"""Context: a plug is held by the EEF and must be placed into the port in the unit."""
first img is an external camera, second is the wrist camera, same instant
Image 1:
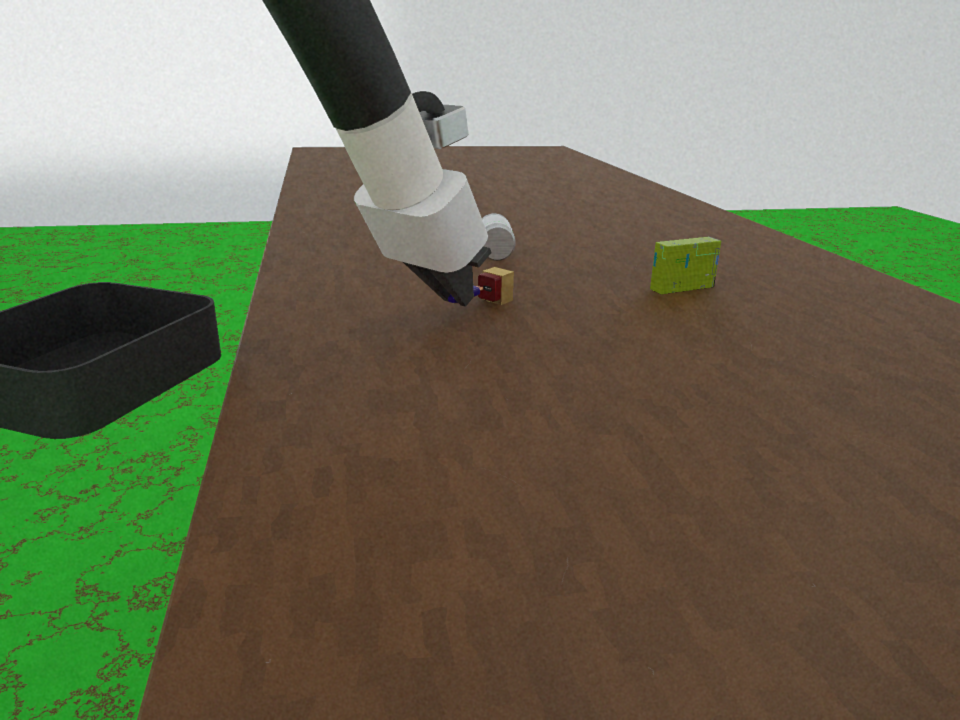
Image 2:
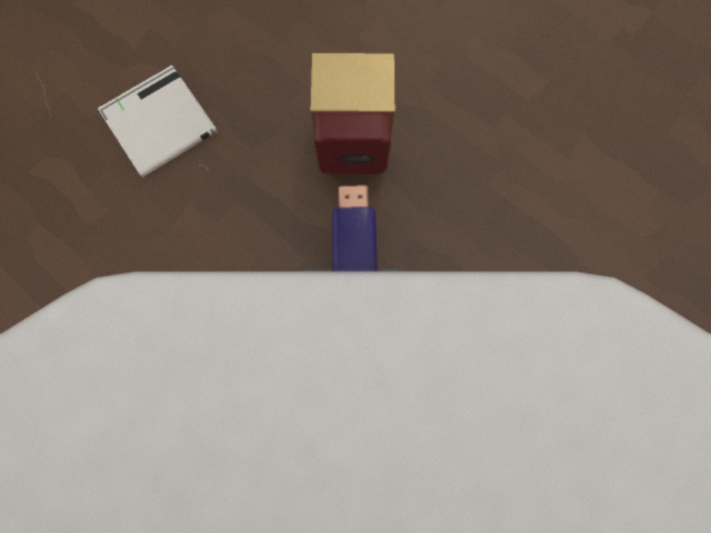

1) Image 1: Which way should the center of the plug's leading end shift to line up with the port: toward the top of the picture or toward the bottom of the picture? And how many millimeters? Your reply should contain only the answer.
2.9 mm down
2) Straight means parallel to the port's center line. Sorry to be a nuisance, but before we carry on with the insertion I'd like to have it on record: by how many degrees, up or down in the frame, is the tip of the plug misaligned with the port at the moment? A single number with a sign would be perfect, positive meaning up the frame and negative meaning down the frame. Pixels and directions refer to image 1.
+3°
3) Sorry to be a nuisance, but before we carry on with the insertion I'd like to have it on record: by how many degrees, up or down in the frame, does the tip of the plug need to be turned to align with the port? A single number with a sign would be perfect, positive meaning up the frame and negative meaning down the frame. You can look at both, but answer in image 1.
-3°
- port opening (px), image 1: x=487, y=288
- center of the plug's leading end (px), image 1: x=479, y=287
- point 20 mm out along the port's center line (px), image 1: x=473, y=293
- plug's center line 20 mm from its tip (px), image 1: x=465, y=293
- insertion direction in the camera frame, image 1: [0.64, -0.29, 0.71]
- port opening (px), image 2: x=357, y=158
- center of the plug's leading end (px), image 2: x=353, y=187
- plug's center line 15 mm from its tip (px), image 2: x=354, y=238
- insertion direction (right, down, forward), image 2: [0.01, -0.98, 0.22]
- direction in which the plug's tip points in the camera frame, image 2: [-0.02, -0.98, 0.18]
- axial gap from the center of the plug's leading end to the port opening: 10.0 mm
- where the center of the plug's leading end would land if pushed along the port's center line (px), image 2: x=353, y=154
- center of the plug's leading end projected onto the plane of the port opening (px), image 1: x=486, y=285
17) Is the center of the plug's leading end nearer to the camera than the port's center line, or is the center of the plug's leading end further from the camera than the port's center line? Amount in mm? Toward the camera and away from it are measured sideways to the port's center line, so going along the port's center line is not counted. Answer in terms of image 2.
2.8 mm nearer
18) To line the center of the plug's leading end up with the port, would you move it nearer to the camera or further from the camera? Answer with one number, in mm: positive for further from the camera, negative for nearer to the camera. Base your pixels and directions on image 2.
+2.8
